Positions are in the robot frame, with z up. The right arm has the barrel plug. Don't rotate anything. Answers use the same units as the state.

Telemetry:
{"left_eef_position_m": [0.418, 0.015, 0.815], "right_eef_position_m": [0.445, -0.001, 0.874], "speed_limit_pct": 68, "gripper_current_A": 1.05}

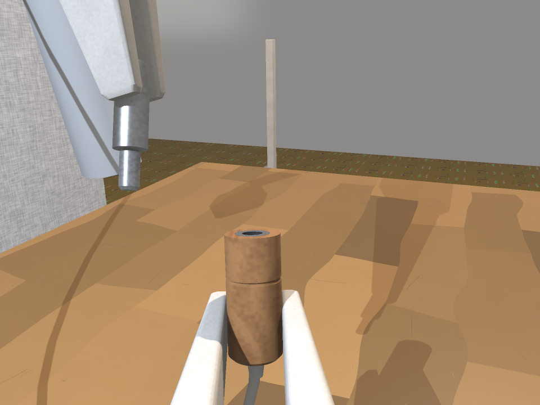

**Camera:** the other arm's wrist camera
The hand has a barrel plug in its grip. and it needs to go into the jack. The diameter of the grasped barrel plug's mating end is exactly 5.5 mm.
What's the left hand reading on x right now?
0.418 m
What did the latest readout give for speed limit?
68%
